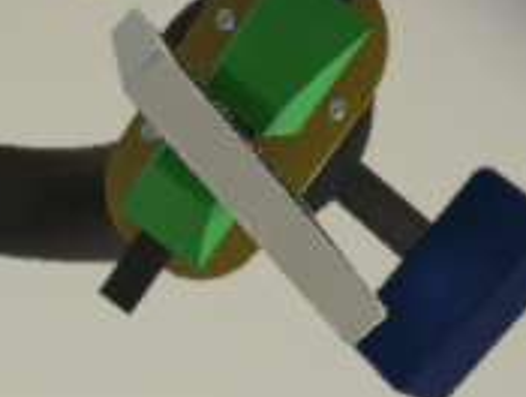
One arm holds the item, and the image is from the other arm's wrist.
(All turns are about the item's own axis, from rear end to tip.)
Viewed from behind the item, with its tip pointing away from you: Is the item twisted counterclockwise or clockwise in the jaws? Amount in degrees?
12° counterclockwise
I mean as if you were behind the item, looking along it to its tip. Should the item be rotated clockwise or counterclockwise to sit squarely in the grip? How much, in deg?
12° clockwise
